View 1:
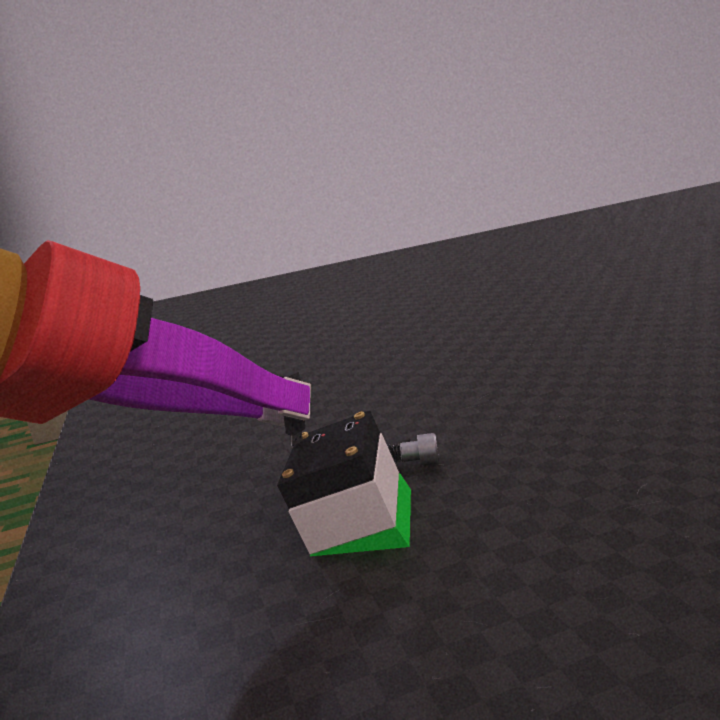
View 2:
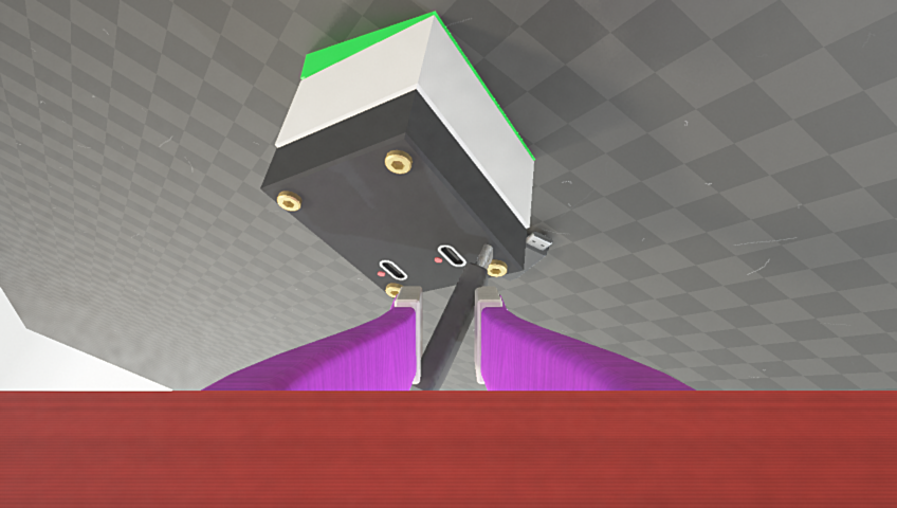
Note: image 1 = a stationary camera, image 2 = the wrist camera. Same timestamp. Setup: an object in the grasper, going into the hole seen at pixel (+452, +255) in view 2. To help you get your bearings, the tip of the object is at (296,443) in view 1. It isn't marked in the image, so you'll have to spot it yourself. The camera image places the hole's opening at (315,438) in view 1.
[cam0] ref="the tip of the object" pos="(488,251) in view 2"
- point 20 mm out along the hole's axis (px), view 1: (300,405)
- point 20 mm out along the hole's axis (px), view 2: (441,321)
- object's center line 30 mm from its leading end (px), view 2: (440,354)
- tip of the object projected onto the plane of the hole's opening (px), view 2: (489,248)
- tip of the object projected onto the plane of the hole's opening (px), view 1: (297,444)
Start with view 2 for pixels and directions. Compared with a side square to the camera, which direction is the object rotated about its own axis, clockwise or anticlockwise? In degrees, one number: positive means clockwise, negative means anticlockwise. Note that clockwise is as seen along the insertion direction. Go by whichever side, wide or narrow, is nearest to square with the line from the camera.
-10
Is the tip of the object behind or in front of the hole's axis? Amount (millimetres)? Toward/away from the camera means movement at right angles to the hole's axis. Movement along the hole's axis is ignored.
in front, 5.9 mm
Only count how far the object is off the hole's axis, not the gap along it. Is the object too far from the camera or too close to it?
Too close to the camera, by 5.9 mm.
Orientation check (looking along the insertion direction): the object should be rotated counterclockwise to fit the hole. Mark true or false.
True
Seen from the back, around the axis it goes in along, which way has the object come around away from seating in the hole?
Clockwise
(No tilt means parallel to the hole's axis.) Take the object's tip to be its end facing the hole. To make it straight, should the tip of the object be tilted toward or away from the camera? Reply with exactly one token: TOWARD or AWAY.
AWAY
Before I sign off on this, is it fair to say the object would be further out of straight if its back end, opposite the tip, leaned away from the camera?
Yes
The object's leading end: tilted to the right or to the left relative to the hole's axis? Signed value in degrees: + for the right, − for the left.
17
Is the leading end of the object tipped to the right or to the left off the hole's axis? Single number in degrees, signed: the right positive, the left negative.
17
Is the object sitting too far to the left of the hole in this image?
No
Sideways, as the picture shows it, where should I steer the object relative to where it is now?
Further left
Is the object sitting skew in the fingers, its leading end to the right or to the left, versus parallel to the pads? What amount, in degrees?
right, 24°
